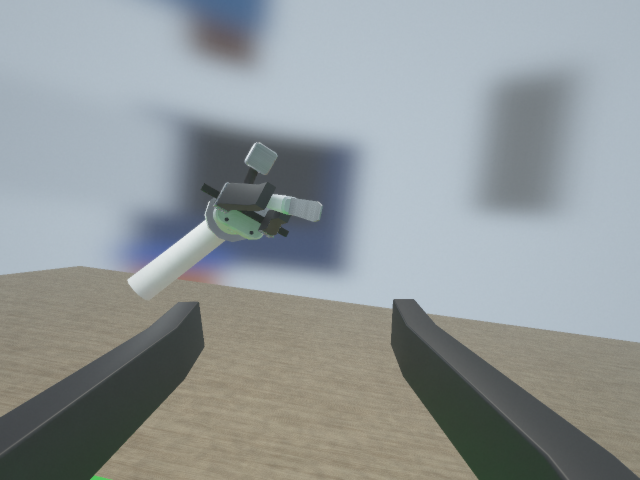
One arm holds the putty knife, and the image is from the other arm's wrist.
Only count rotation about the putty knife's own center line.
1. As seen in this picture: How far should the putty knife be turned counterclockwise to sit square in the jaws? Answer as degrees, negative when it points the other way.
-19
